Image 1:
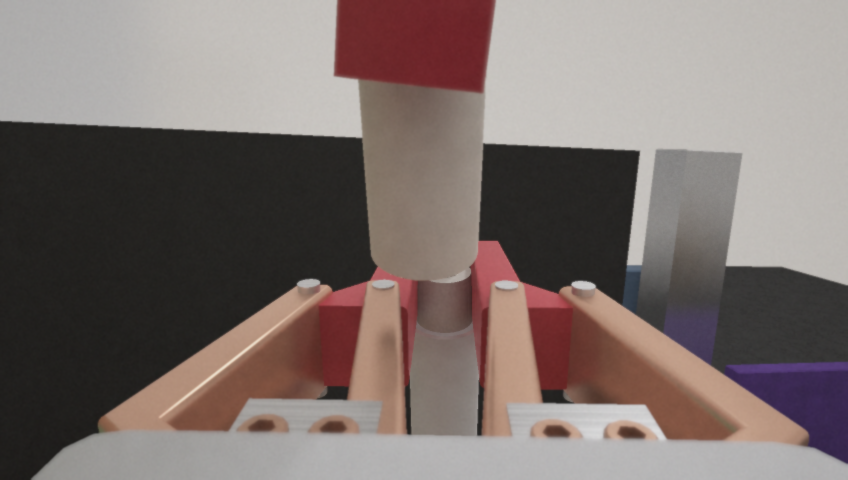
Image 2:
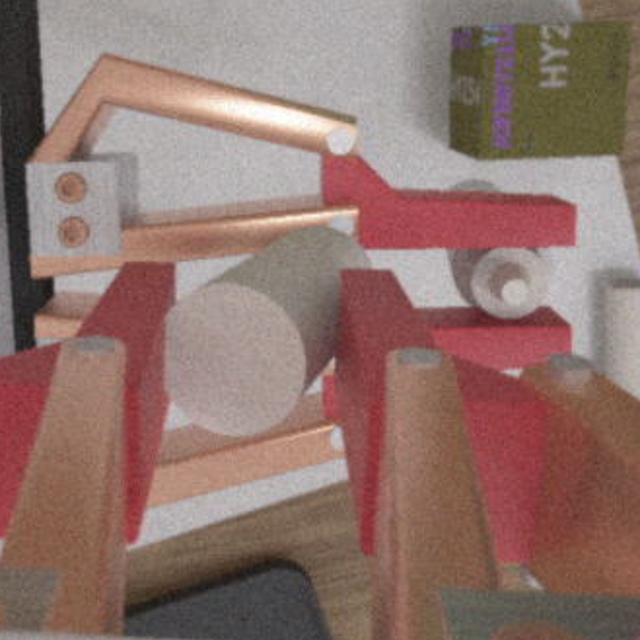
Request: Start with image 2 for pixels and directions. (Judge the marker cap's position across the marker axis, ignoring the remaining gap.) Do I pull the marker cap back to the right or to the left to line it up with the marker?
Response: right
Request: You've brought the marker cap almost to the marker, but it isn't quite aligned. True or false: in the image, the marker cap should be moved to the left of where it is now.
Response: False
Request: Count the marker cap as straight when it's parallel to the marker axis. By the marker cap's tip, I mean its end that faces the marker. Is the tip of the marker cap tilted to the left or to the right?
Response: The tip is tilted to the right.
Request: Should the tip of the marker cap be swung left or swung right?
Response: It should be swung left.
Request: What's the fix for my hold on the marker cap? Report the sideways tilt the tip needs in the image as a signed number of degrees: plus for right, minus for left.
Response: -8.5°
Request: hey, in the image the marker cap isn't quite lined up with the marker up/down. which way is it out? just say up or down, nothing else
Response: up
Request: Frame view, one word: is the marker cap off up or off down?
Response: up
